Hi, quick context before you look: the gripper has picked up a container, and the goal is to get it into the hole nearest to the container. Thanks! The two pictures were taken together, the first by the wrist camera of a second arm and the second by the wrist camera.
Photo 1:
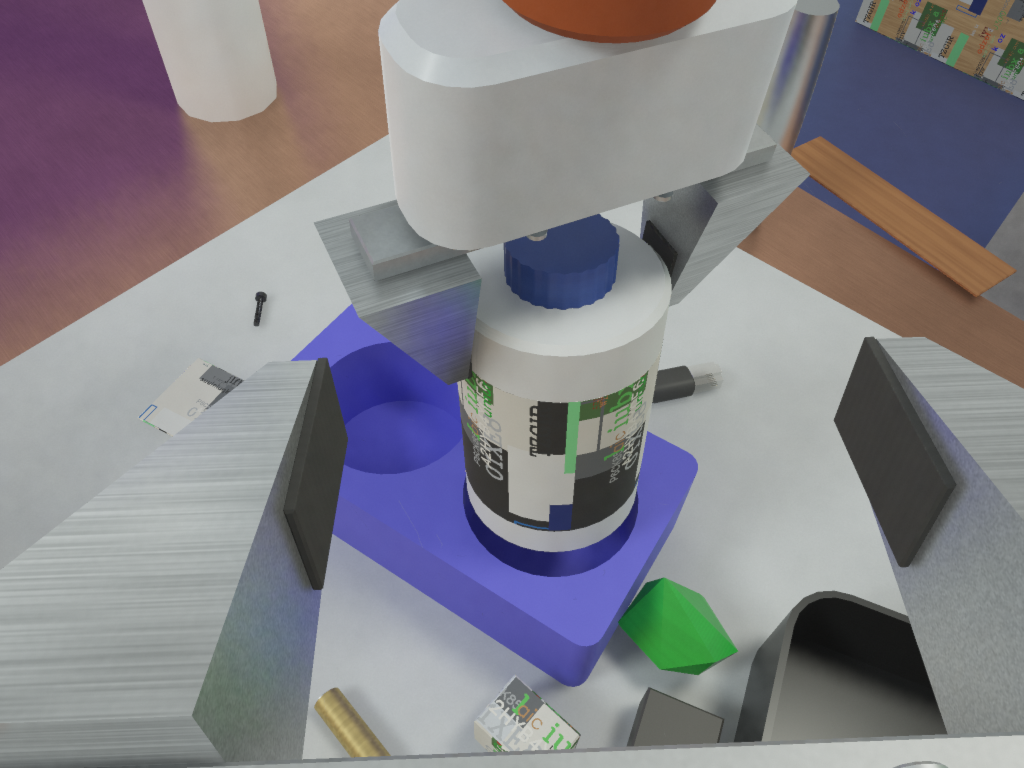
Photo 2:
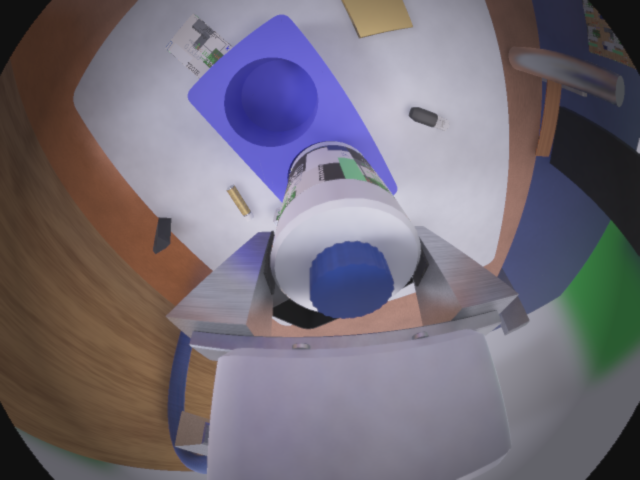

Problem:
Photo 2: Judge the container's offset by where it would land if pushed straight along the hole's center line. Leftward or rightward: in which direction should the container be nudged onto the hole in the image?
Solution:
Leftward
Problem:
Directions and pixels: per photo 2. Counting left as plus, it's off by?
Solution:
-1.4 mm
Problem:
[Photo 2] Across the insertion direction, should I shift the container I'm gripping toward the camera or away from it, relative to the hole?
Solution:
I should shift it away from the camera.
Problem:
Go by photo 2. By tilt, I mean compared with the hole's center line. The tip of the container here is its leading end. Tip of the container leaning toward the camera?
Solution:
No
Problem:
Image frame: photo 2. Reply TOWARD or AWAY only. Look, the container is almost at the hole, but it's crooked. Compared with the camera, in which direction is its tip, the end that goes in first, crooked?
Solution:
AWAY
